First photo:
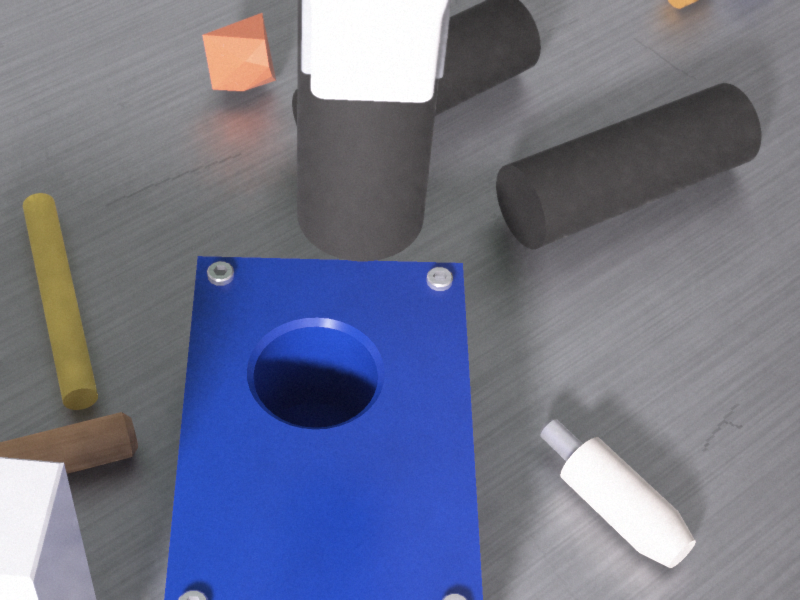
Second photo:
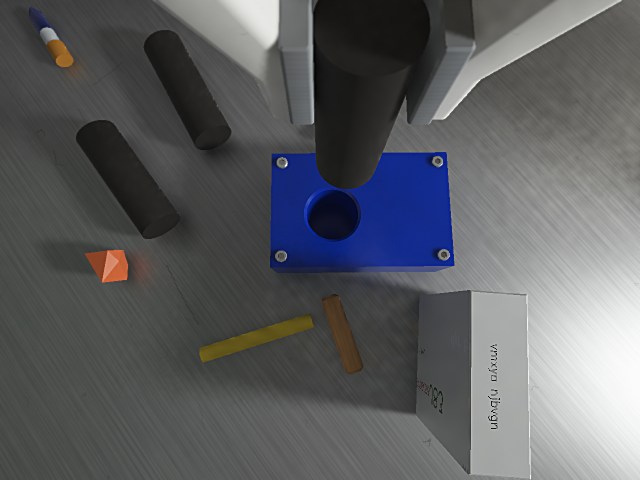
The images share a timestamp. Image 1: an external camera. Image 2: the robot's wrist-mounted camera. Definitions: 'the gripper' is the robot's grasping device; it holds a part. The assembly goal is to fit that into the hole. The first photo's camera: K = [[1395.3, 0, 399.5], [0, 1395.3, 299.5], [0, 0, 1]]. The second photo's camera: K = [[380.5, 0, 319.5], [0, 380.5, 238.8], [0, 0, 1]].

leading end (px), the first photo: [360, 213]
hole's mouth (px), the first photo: [316, 371]
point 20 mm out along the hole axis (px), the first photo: [317, 312]
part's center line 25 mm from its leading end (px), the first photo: [366, 111]
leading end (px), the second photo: [346, 159]
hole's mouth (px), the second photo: [332, 213]
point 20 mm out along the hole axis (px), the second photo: [333, 203]
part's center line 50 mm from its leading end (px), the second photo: [360, 81]
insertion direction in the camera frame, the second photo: [0.00, 0.17, 0.98]
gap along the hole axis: 53.6 mm
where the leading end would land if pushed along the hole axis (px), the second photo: [339, 199]
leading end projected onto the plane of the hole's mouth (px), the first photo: [350, 386]

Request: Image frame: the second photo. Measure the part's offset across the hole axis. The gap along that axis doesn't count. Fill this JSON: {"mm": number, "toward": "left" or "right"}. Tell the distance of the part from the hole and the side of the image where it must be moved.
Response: {"mm": 2.3, "toward": "left"}

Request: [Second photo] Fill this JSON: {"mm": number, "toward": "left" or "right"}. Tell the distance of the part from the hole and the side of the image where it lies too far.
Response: {"mm": 2.3, "toward": "right"}

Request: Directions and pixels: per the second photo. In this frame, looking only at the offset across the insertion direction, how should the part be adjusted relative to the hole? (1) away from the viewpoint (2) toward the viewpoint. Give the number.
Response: 2

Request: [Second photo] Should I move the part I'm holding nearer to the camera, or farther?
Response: I should move it nearer.

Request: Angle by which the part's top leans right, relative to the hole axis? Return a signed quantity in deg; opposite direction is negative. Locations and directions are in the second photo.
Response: 0
